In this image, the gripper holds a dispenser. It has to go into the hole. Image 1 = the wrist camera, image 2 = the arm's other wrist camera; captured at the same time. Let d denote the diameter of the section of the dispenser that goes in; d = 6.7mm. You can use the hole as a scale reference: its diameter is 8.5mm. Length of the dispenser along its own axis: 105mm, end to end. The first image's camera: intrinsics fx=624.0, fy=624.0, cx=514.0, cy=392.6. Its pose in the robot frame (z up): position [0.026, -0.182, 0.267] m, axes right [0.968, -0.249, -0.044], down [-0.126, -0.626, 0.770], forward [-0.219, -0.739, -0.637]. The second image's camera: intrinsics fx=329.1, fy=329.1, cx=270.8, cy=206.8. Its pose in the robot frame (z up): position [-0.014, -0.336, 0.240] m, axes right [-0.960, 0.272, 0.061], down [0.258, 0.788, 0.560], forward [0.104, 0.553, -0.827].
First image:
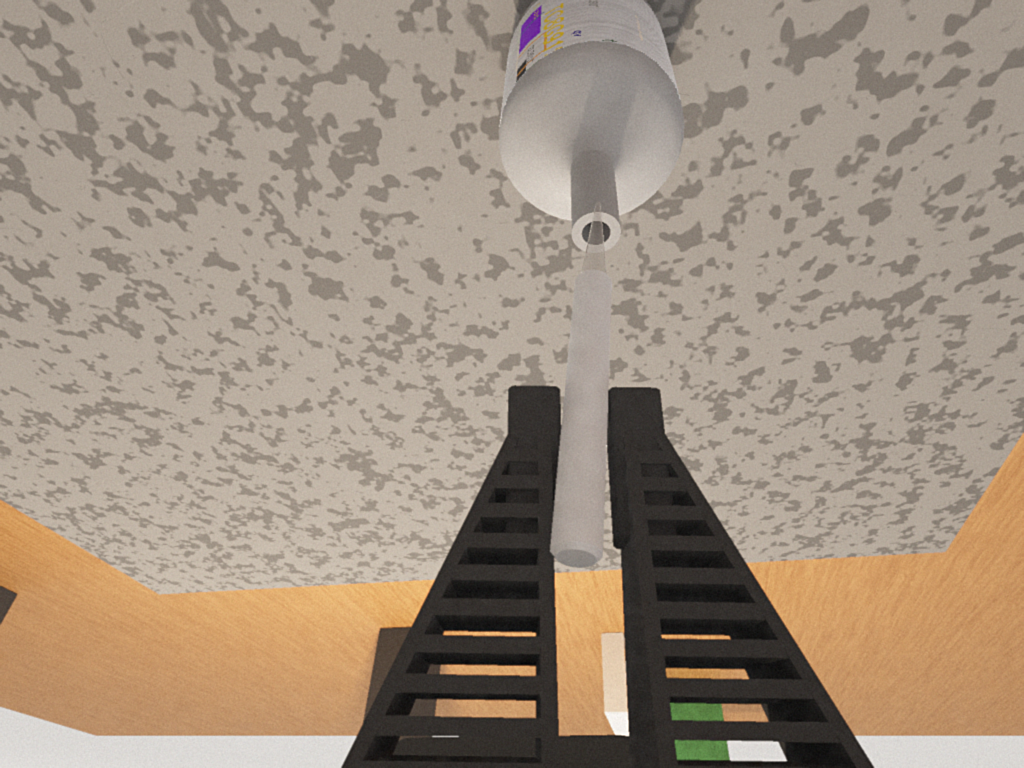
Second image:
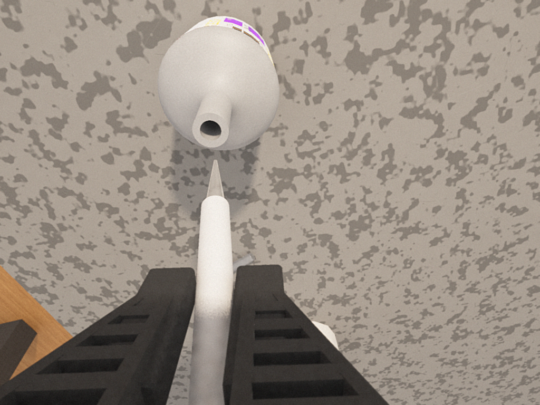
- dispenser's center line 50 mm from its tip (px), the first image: [590, 330]
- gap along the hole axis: 3.2 mm
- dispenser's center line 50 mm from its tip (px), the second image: [215, 238]
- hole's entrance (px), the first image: [596, 233]
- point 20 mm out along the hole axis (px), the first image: [599, 277]
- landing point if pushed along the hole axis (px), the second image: [216, 157]
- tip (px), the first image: [598, 204]
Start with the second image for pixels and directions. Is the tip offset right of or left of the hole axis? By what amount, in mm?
right, 4.3 mm
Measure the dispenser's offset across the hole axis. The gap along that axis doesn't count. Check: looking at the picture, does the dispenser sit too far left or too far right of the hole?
Too far right
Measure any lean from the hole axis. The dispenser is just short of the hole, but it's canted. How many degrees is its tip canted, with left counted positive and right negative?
+4°
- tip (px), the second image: [215, 161]
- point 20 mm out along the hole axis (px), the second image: [205, 151]
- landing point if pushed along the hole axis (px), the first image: [597, 197]
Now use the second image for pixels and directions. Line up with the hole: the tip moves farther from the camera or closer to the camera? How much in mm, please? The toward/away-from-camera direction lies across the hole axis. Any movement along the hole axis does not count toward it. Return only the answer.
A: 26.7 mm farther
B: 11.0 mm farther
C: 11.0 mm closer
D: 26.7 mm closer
C
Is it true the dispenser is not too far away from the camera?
No
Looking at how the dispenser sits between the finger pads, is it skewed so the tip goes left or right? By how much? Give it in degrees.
left, 6 deg
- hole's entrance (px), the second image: [210, 130]
